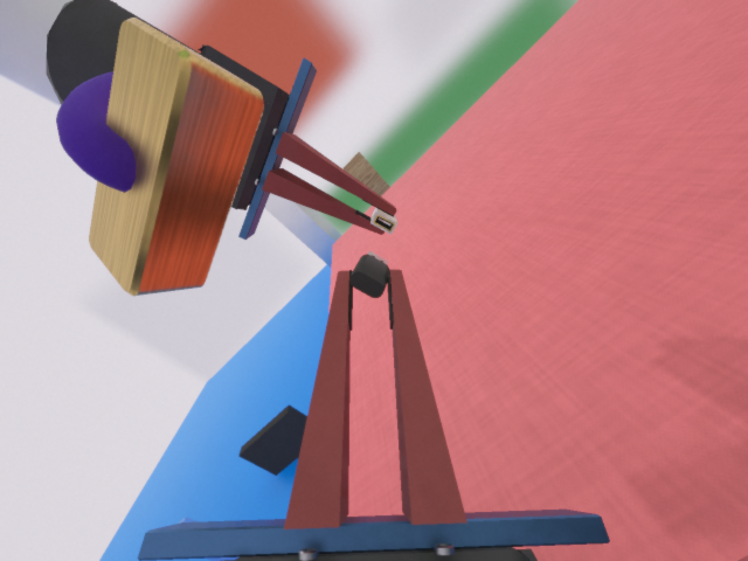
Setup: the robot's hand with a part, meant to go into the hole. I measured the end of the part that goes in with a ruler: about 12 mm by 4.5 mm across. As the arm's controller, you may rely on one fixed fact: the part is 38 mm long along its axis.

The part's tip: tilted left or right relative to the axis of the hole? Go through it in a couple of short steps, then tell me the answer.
Tip at (377, 259)
30 mm back along its center line: (369, 278)
If it were straight, that would be at (376, 280)
The difference has a component of 7.0 px left
At about 2.19 px/mm, that's 7.0 / 2.19 = 3.2 mm
Its tail end leans asin(3.2 / 30) = 6° that way, so its tip points right
Final answer: Right
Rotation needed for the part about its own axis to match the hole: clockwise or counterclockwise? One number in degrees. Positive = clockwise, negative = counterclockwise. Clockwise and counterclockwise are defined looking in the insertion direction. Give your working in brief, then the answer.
Across its tip, its midline runs from (367, 253) to (386, 264)
Matched to the hole, that would run from (367, 253) to (386, 264)
So it's rolled about 0°
Final answer: 0
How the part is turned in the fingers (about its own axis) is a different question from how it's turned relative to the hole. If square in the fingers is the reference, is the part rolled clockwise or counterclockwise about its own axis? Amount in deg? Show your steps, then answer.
Across its tip, its midline runs from (367, 253) to (386, 264)
Square in the fingers, that would run from (366, 258) to (387, 259)
So it's rolled about 30° clockwise
Final answer: Clockwise, 30°
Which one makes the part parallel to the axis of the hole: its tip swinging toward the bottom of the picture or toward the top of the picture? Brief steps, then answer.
Tip at (377, 259)
30 mm back along its center line: (369, 278)
If it were straight, that would be at (376, 280)
The difference has a component of 2.2 px toward the top of the picture
At about 2.02 px/mm, that's 2.2 / 2.02 = 1.1 mm
Its tail end leans asin(1.1 / 30) = 2° that way, so its tip points toward the bottom of the picture
Final answer: Up
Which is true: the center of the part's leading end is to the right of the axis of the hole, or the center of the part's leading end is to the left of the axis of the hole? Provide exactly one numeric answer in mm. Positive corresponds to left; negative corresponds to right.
4.6
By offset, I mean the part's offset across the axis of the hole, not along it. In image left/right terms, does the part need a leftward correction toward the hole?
No
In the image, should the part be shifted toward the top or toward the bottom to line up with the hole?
Toward the top
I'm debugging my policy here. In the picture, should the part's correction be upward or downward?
Upward
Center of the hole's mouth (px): (384, 223)
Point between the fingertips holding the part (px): (369, 274)
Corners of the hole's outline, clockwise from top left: (378, 216), (393, 224), (390, 230), (374, 222)
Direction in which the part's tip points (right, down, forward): [0.12, -0.36, 0.93]
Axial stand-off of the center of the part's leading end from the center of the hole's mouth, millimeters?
Unclear when looking along the axis: about 45 to 67 mm. A look from the side would help.
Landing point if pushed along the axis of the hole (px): (377, 236)
